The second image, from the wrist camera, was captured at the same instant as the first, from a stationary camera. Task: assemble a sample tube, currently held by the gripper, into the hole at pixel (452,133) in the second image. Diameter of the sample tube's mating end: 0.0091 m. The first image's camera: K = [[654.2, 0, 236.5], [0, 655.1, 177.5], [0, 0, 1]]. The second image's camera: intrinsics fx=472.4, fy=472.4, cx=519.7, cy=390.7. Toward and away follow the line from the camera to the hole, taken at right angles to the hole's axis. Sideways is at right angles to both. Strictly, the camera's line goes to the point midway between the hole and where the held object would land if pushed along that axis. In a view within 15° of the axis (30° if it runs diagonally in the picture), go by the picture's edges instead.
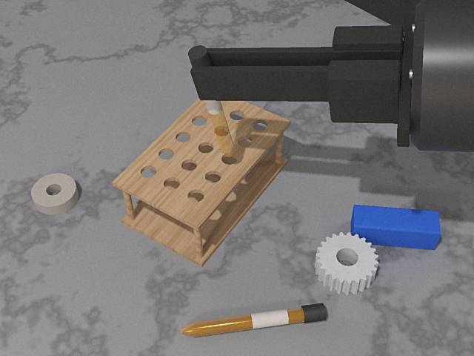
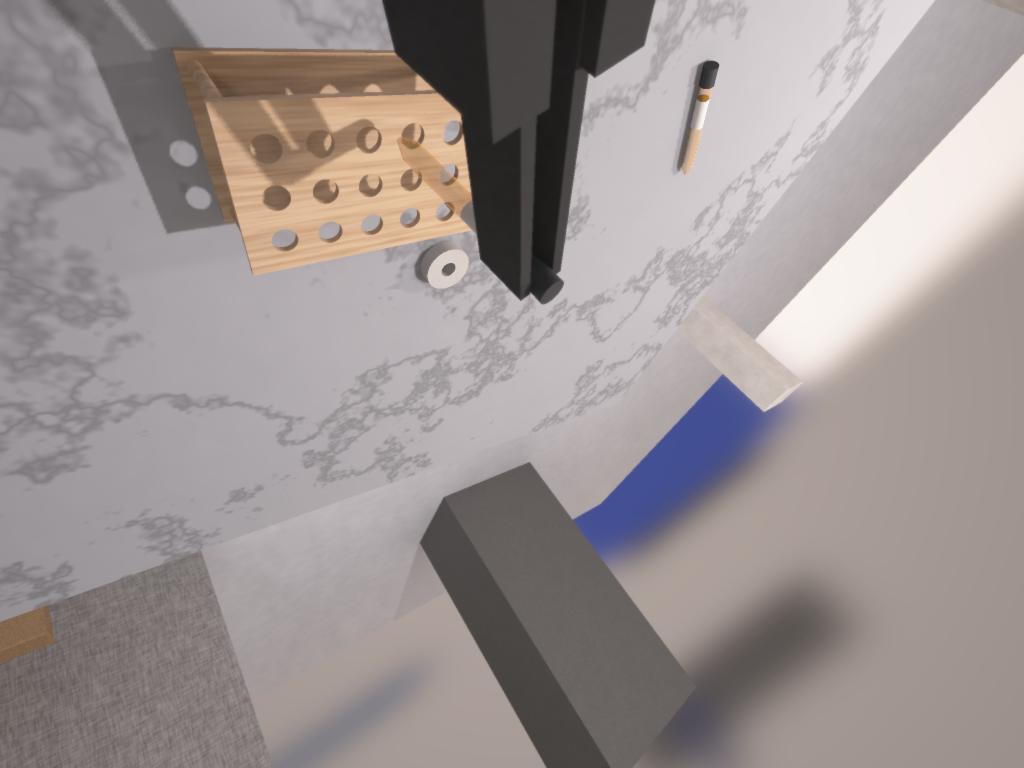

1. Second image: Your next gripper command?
Swing the sample tube's back end 11 degrees toward the camera, pivoting on its leading end. Shift the sample tube 17.5 mm right and 27.6 mm away from the camera. Then push it straight in.
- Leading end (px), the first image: [229, 155]
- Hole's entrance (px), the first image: [195, 195]
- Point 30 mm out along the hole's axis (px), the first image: [193, 164]
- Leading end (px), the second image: [399, 139]
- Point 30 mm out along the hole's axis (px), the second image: [488, 167]
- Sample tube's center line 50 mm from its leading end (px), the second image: [478, 218]
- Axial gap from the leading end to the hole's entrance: 12.3 mm
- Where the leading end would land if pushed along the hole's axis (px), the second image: [385, 125]
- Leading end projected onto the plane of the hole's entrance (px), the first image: [230, 168]
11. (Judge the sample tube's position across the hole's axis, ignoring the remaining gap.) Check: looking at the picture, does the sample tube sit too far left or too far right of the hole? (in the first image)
Too far right
